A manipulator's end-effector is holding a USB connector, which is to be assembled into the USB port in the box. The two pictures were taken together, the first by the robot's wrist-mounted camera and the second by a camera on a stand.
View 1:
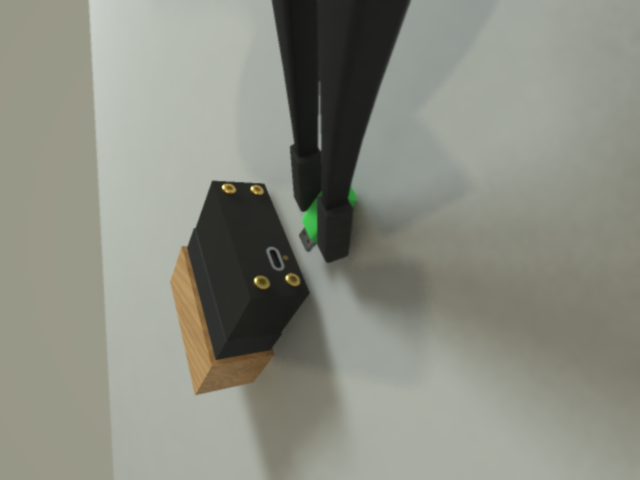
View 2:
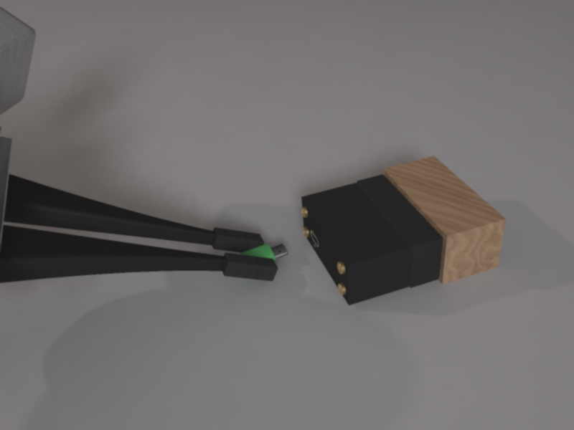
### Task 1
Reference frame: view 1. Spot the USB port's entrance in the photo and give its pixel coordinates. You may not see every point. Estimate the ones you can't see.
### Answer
(275, 258)

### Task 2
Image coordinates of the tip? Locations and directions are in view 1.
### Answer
(304, 243)

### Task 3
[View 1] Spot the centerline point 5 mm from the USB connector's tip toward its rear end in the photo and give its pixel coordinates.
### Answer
(311, 234)

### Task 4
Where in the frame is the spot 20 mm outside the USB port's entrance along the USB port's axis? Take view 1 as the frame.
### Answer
(295, 223)

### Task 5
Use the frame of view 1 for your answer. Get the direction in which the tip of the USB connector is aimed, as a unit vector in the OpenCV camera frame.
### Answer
[-0.50, 0.63, 0.59]

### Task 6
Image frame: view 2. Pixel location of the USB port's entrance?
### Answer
(314, 238)

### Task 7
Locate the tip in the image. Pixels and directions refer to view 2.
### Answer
(285, 248)

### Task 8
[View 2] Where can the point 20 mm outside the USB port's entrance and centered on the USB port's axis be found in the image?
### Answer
(275, 249)

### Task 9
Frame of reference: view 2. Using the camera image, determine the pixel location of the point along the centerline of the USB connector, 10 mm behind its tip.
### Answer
(266, 255)

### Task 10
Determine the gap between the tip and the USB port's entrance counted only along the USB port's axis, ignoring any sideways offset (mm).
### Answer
14.0 mm

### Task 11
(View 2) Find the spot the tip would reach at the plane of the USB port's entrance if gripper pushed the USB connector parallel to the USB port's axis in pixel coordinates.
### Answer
(312, 241)

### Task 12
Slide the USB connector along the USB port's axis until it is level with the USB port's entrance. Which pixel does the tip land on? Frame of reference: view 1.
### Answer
(289, 266)

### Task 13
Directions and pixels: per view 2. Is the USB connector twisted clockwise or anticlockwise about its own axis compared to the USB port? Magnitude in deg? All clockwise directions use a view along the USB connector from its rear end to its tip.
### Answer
Anticlockwise, 1.6 deg

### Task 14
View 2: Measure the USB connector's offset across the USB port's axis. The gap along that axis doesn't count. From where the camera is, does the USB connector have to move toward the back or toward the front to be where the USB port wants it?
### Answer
front

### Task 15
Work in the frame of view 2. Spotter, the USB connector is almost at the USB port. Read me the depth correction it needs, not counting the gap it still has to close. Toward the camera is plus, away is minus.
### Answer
+6.1 mm

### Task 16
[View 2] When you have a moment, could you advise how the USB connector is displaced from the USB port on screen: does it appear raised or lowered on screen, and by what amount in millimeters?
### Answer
Lowered, 1.0 mm

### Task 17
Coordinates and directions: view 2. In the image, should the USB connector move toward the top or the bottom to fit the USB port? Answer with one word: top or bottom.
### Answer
top

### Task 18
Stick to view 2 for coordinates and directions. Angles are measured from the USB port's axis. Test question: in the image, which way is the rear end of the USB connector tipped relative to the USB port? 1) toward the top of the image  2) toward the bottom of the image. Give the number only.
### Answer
2

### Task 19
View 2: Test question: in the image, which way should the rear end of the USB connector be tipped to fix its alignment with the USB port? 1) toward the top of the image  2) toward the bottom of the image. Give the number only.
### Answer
1

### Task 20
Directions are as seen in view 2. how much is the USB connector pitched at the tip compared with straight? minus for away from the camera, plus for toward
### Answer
+3.9°
